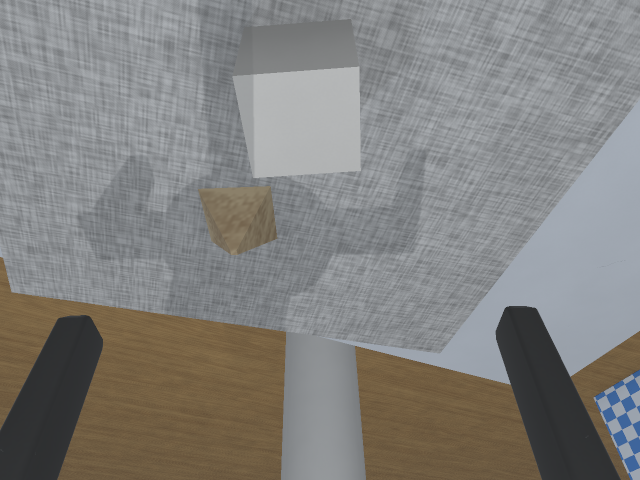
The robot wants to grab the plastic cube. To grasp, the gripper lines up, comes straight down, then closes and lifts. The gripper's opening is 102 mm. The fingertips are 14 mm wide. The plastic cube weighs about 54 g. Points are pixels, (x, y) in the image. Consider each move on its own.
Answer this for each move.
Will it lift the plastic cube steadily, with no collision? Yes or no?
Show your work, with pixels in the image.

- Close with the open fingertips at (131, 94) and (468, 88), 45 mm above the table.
Way in: clear.
Between the pads: nothing. They close 6 mm short of it.
Answer: No

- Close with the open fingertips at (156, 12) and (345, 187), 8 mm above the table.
Way in: clear.
The fingers overlap it by 31 mm from their tips.
They meet a corner or a slope.
That's too steep for friction to hold.
Answer: No

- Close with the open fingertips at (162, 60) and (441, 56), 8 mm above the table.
Way in: clear.
The fingers overlap it by 31 mm from their tips.
Width at the pads: 39 mm
Once gripped, the pads press on it head-on.
Weight: about 54 g
Center of mass: (302, 98), 10 mm horizontally from the middle of where it's gripped
The pads can hold that.
Answer: Yes

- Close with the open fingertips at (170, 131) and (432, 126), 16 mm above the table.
Way in: clear.
The fingers overlap it by 23 mm from their tips.
Width at the pads: 39 mm
Once gripped, the pads press on it head-on.
Weight: about 54 g
Center of mass: (302, 98), 16 mm horizontally from the middle of where it's gripped
The pads can hold that.
Answer: Yes

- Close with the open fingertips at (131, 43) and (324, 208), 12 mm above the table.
Way in: clear.
The fingers overlap it by 27 mm from their tips.
They only catch its edge, so the first finger pushes it aside.
Answer: No
